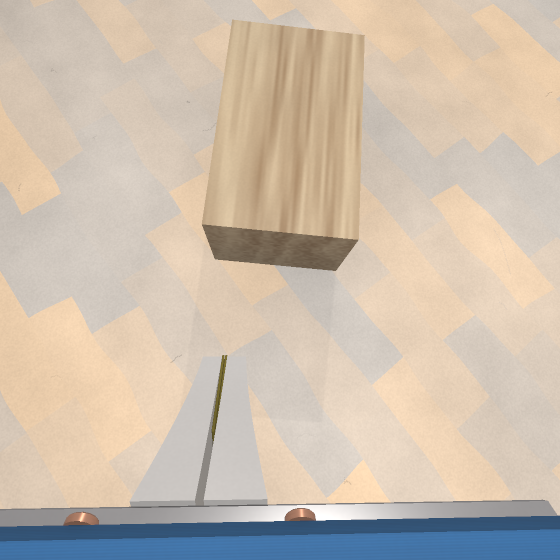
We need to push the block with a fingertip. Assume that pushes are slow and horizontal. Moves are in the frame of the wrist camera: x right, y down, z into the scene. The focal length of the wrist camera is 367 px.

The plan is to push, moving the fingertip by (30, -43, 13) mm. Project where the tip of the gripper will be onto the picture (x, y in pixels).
(321, 226)

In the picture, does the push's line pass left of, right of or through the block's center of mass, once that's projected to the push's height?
Right of it

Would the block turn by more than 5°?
Yes.
